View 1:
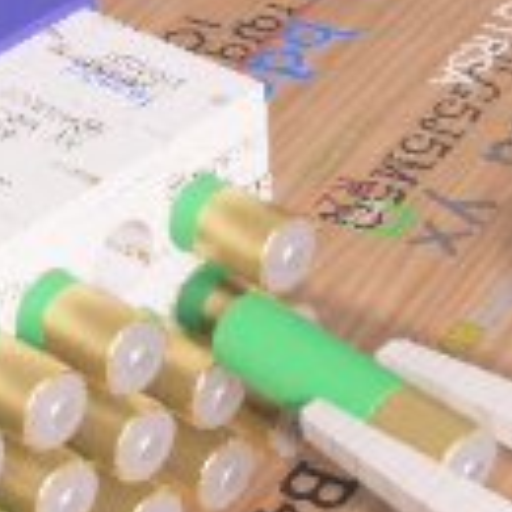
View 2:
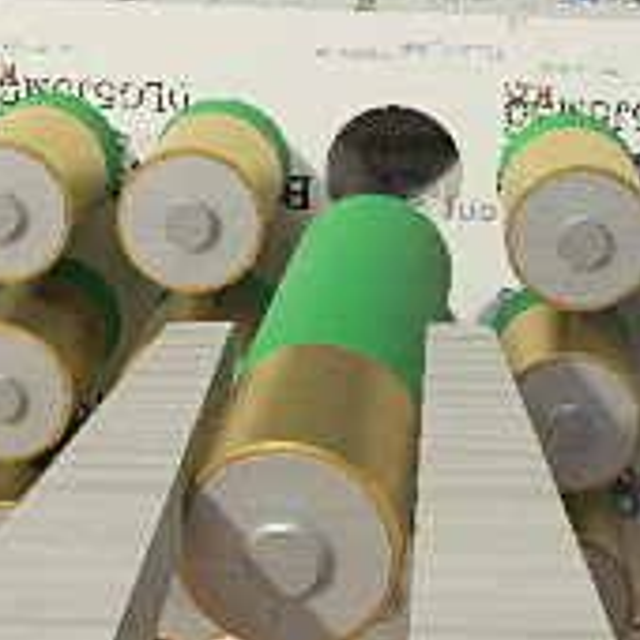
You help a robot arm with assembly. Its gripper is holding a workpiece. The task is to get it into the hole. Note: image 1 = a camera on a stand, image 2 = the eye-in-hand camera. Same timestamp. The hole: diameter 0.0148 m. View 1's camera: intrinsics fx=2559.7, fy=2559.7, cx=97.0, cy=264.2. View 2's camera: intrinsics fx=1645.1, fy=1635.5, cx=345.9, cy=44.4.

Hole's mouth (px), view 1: (123, 259)
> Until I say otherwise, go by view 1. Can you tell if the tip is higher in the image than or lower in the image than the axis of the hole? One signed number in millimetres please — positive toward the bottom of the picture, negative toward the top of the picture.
2
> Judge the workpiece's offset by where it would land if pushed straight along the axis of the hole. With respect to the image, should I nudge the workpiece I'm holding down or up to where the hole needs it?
up
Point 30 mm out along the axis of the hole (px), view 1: (251, 323)
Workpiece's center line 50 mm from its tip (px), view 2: (285, 552)
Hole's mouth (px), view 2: (393, 172)
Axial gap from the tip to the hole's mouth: 28 mm
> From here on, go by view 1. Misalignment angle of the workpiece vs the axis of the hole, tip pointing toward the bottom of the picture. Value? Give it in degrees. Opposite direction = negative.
-4.0
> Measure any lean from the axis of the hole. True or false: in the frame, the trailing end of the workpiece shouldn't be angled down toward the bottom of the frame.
True
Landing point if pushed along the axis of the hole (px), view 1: (121, 268)
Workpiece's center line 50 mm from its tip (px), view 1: (467, 469)
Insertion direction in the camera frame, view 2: [0.07, -0.18, 0.98]
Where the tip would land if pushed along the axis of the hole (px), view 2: (387, 187)
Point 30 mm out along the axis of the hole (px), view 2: (380, 257)
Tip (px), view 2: (373, 268)
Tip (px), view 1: (241, 329)
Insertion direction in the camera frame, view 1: [-0.70, -0.36, 0.62]
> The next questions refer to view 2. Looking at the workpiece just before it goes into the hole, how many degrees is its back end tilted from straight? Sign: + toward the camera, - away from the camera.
-2.8°
